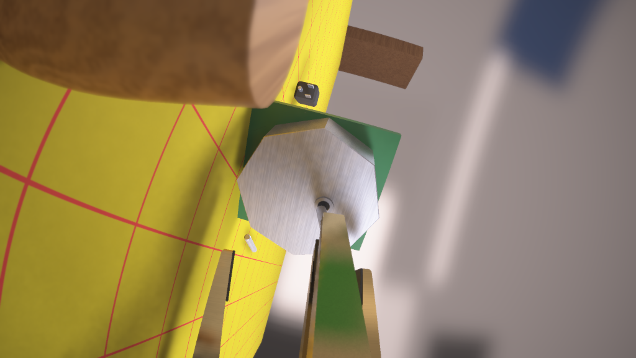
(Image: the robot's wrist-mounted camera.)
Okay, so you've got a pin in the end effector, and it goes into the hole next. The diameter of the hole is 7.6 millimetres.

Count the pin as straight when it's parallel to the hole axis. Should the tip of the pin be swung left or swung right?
It should be swung right.
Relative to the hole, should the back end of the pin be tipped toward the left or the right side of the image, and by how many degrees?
Toward the left side, 10 degrees
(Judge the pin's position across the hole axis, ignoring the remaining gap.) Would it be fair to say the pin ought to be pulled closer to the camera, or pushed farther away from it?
pulled
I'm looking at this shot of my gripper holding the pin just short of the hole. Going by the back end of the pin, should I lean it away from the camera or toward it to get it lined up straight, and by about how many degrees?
Away from the camera, 12°
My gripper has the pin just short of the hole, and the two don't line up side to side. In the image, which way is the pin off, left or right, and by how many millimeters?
Left, 1.1 mm
